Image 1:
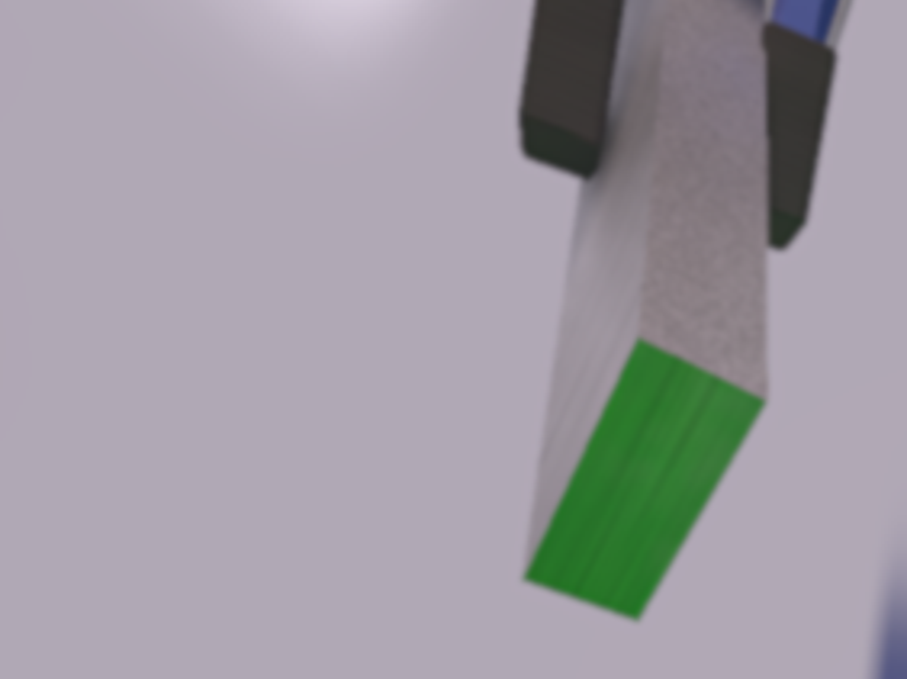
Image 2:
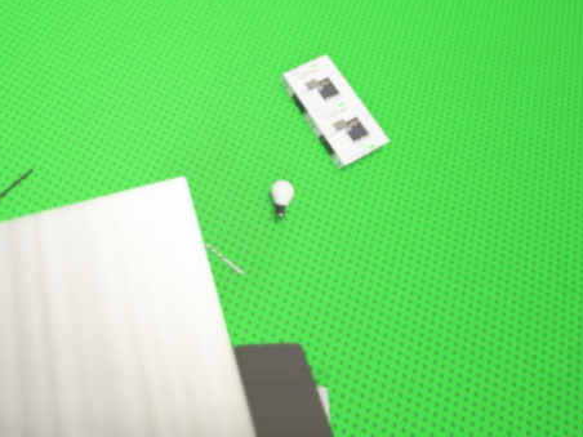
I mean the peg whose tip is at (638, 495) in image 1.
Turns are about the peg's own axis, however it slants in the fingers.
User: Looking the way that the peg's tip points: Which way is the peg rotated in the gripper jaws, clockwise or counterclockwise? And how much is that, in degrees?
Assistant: 11° counterclockwise
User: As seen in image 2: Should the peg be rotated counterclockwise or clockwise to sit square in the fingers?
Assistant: clockwise
